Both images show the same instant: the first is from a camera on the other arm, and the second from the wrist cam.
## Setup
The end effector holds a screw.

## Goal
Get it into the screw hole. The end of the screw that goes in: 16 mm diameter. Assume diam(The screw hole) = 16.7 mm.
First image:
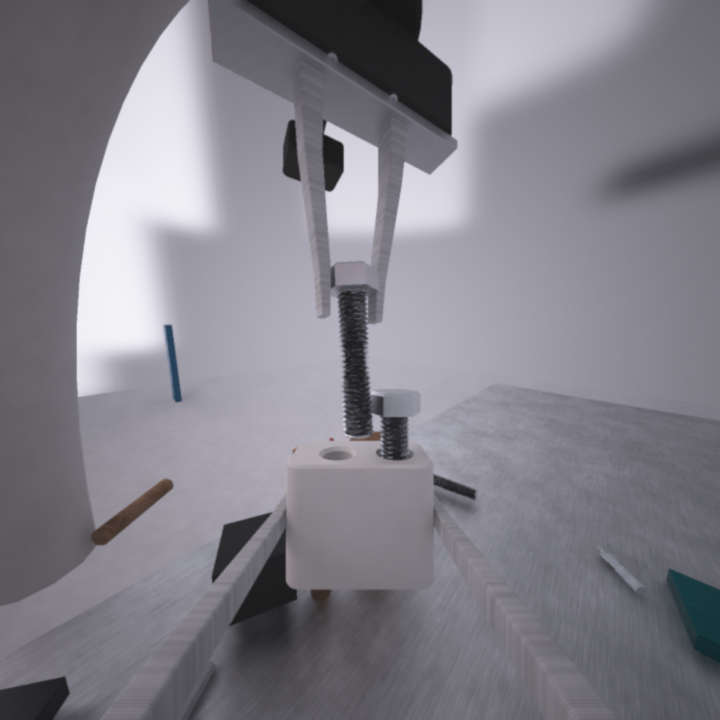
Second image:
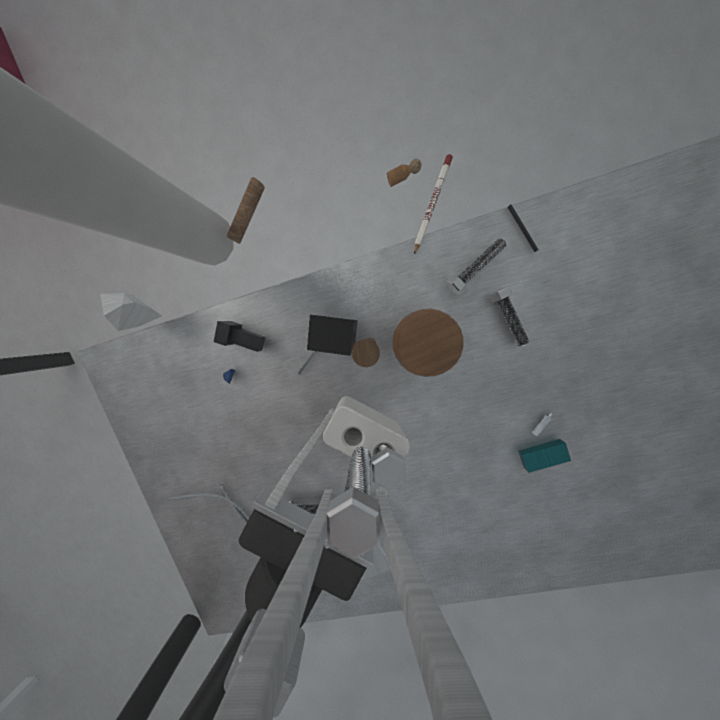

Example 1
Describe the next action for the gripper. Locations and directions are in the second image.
Tilt the screw's back end 3° right, pivoting on its tip. Move the screw 7 mm left and 11 mm toward the camera. Then push it straight in.
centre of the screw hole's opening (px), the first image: (338, 452)
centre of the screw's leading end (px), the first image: (358, 434)
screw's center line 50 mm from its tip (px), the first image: (354, 338)
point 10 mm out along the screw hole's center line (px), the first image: (338, 434)
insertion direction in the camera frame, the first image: [0.00, 1.00, -0.02]
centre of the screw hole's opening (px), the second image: (353, 437)
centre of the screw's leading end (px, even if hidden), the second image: (361, 455)
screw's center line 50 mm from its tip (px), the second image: (357, 488)
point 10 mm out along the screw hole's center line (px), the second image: (352, 441)
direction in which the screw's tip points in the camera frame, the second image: [0.05, 0.00, 1.00]
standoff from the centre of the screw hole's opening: 12 mm
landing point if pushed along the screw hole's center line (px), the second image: (361, 450)
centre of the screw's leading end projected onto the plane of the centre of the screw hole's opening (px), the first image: (358, 457)
